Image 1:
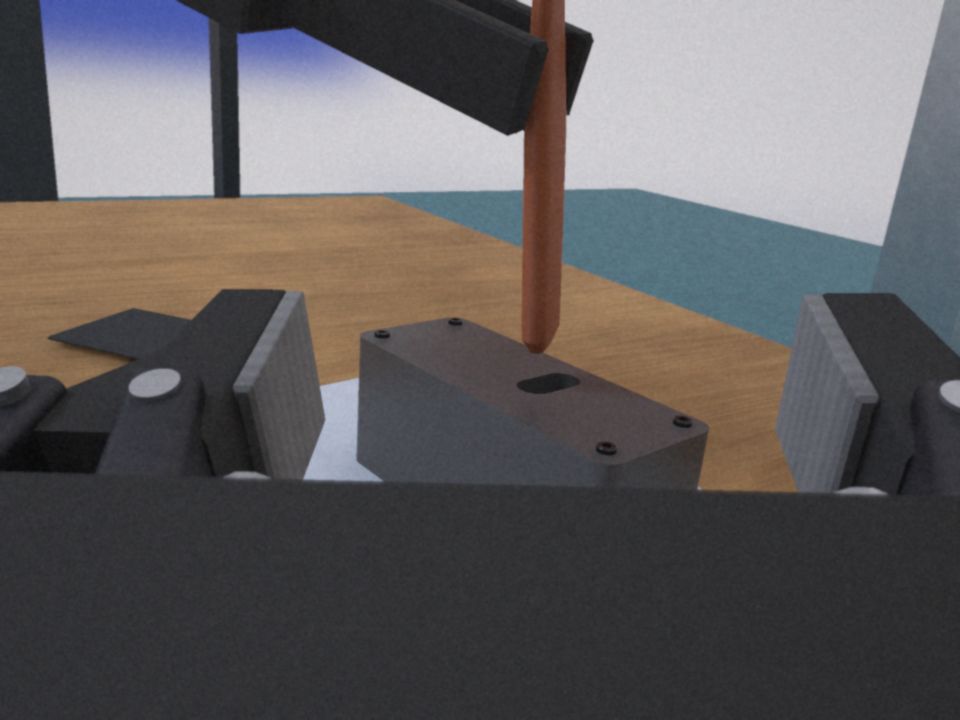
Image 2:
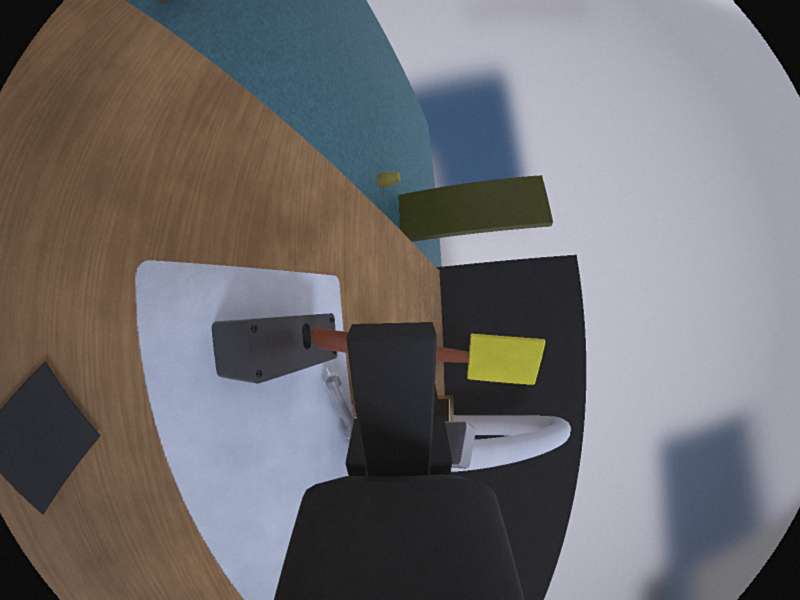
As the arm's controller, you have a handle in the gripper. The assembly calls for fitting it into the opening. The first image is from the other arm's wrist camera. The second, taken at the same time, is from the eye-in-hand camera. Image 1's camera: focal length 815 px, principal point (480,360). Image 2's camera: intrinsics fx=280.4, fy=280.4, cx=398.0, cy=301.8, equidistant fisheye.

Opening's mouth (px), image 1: (548,383)
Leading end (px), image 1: (540,345)
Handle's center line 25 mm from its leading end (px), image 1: (542,247)
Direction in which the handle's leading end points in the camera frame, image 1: [0.01, 0.89, 0.45]
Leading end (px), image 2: (313,337)
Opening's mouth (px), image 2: (306,336)
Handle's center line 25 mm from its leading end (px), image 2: (345,342)
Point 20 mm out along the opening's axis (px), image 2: (330,335)
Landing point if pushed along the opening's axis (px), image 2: (303,337)
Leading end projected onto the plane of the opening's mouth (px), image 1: (536,378)

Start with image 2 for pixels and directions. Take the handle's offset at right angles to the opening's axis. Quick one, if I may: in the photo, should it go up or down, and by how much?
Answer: Up, 0.7 mm

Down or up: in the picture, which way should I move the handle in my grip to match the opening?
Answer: up

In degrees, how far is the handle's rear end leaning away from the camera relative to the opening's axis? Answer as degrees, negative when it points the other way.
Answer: 2.5

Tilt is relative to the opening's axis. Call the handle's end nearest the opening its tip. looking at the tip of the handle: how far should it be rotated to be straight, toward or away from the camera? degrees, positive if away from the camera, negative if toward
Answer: +2.5°

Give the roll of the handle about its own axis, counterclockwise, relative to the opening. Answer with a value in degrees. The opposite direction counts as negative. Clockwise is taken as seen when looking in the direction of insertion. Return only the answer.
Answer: 26.5

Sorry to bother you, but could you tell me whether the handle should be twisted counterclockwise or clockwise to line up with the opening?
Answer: Clockwise

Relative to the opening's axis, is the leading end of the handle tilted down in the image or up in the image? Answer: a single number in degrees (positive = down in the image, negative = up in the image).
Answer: -8.1

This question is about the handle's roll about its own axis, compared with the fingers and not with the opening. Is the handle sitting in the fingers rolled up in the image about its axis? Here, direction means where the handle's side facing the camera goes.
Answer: No

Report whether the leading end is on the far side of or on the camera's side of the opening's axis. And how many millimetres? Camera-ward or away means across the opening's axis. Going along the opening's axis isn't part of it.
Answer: 3.7 mm to the camera's side

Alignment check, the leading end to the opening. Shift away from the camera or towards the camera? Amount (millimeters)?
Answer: 3.7 mm away

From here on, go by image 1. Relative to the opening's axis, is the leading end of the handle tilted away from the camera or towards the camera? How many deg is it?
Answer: 7.2° away

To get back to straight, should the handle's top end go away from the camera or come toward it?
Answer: Away
